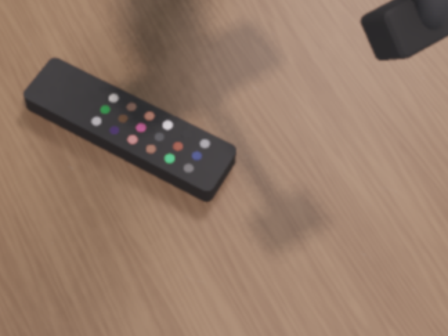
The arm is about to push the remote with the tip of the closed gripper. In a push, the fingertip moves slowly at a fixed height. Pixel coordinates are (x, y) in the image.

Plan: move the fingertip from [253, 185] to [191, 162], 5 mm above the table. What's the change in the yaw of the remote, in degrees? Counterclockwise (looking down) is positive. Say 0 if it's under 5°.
0
